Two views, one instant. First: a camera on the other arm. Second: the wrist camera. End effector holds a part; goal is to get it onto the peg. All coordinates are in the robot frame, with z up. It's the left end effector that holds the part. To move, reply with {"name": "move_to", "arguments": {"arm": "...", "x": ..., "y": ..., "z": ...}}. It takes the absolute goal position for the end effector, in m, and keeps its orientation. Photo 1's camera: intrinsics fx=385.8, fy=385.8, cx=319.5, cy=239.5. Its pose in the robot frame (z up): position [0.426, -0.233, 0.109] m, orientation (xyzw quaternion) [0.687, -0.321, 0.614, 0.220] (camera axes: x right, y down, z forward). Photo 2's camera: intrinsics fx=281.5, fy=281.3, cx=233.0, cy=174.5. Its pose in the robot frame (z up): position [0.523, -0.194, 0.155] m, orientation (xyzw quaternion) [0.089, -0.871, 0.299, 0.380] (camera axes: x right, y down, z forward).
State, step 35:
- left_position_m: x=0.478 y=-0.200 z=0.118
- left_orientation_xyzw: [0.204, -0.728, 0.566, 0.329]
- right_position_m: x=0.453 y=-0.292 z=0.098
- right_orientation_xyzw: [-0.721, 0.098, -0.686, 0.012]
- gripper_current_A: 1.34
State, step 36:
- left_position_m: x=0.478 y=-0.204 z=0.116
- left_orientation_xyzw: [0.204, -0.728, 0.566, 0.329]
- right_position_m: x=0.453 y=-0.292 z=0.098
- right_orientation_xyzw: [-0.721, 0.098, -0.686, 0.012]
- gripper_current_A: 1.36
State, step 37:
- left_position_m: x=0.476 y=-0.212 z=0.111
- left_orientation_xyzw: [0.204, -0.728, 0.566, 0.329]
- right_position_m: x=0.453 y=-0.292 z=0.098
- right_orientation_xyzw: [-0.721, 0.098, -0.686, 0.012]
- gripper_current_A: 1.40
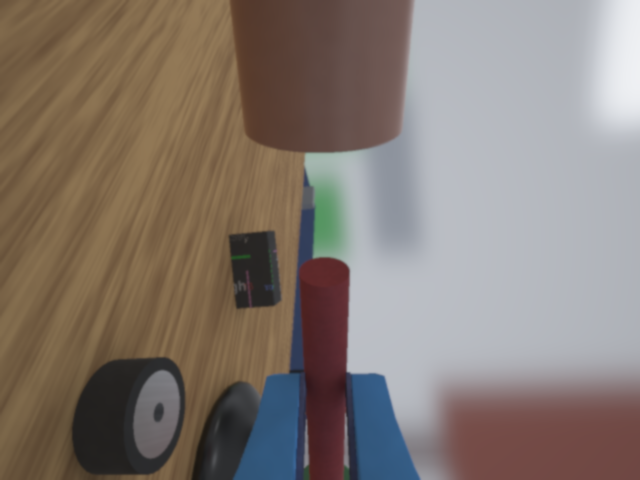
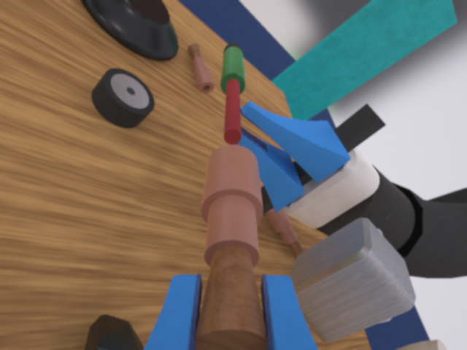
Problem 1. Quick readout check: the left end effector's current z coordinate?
0.111
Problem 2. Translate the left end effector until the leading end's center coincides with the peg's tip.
{"name": "move_to", "arguments": {"arm": "left", "x": 0.471, "y": -0.231, "z": 0.108}}
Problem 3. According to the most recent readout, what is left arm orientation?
[0.204, -0.728, 0.566, 0.329]
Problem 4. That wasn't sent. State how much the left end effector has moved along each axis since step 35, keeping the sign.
x=-0.002 y=-0.012 z=-0.007
